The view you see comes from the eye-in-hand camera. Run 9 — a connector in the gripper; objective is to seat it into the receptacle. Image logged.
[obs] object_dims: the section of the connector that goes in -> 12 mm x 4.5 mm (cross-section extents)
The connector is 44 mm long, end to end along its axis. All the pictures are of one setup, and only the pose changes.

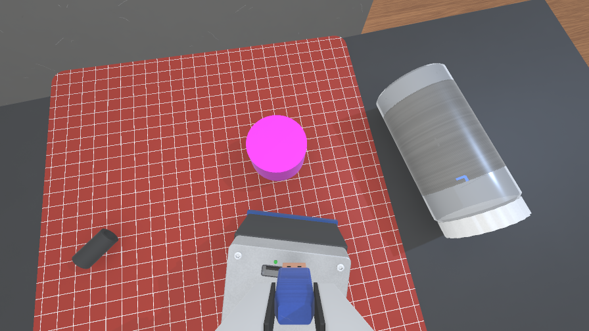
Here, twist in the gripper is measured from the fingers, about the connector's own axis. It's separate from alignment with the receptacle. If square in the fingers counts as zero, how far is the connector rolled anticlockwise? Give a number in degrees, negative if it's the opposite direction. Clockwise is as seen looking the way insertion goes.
0

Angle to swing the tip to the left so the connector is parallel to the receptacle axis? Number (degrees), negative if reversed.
0

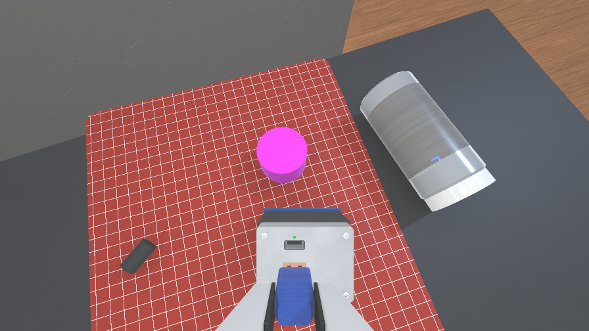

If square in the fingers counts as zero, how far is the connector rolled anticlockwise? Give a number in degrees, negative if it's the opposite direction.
0

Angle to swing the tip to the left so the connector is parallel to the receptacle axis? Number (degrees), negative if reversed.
0

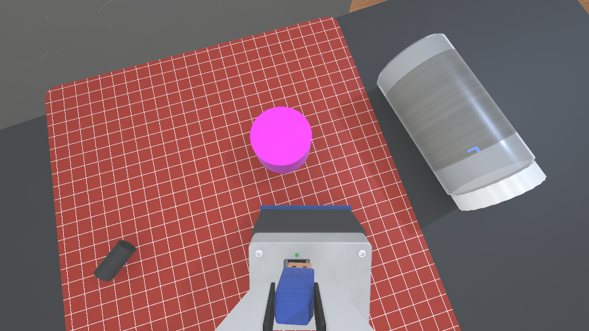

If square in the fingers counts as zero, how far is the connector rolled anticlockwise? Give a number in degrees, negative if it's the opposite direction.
0

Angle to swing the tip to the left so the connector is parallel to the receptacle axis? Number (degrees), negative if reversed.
5
